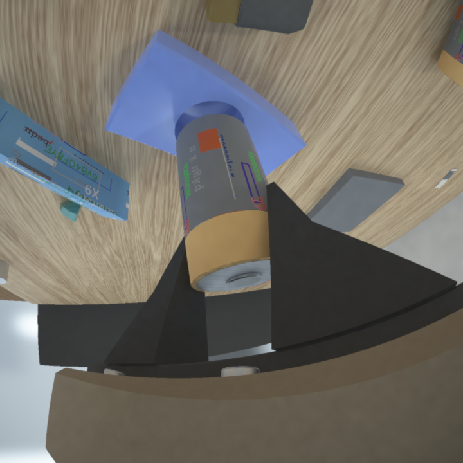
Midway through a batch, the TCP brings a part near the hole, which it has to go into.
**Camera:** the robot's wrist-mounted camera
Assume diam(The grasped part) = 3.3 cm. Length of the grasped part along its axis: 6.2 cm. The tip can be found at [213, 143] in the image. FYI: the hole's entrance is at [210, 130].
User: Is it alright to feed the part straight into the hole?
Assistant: Yes. It's lined up and straight, so guide it straight in.
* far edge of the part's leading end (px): [218, 167]
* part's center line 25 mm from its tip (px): [222, 186]
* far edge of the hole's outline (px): [215, 154]
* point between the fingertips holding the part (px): [231, 211]
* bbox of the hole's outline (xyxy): [174, 100, 244, 155]
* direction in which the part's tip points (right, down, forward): [-0.20, -0.88, 0.44]
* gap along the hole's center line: 10 mm
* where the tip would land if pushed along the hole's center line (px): [210, 130]
